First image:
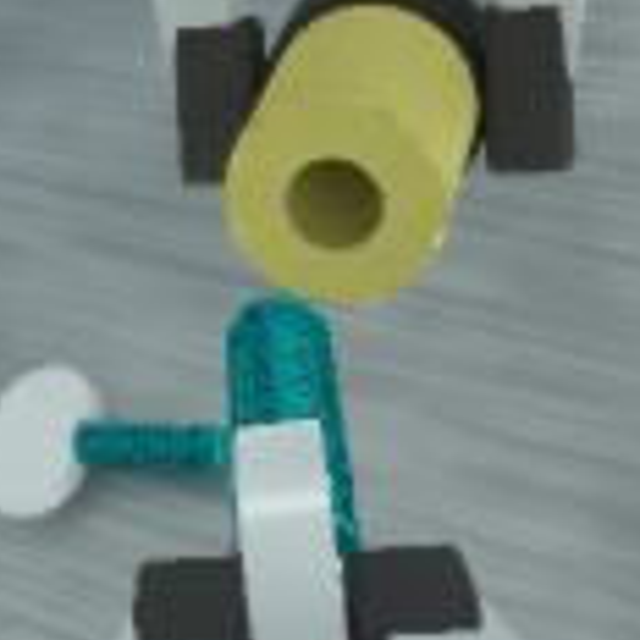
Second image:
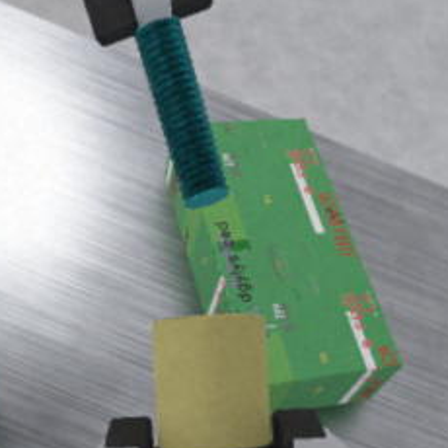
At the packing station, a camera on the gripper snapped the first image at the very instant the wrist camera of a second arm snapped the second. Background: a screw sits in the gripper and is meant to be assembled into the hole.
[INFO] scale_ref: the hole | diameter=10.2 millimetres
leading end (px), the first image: [278, 339]
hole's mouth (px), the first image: [334, 205]
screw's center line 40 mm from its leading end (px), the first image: [301, 597]
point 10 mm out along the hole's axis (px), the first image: [316, 249]
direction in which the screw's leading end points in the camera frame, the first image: [-0.02, -0.57, 0.82]
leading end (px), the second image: [207, 200]
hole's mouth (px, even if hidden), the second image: [208, 319]
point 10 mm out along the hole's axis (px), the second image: [205, 269]
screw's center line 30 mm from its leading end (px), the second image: [164, 53]
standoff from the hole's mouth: 24 mm
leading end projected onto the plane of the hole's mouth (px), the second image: [213, 320]
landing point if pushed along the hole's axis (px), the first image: [324, 223]

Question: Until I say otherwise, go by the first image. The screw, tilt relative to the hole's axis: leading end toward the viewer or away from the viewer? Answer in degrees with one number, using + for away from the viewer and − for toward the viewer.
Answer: 6

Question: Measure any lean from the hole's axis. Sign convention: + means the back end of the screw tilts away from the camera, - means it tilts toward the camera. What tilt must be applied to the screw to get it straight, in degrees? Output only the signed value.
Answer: +6

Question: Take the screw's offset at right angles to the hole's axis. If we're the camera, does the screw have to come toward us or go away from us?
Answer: toward us

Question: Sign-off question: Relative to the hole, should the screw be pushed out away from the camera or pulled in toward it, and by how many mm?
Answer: In toward the camera, 2 mm

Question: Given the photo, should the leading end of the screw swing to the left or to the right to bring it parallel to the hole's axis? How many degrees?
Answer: right, 13°

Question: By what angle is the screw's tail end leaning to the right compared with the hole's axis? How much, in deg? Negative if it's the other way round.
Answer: 13

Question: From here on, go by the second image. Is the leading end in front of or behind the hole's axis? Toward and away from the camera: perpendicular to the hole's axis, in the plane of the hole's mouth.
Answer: behind
